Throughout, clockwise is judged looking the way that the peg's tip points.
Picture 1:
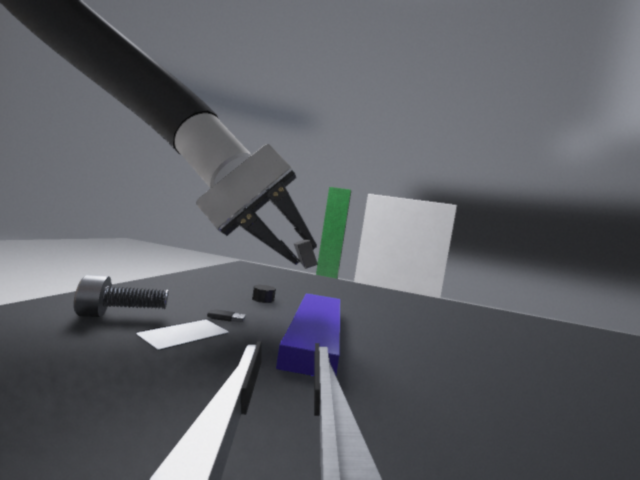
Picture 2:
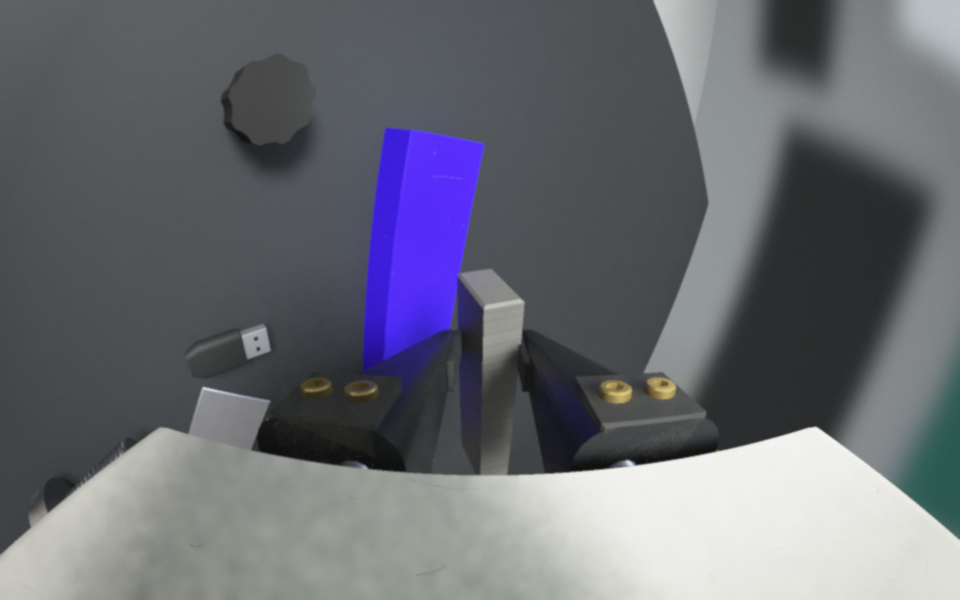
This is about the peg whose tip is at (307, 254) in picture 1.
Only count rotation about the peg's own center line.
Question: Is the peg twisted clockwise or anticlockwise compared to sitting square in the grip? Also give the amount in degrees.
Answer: anticlockwise, 22°
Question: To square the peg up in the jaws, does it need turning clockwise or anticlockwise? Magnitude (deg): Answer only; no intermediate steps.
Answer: clockwise, 22°
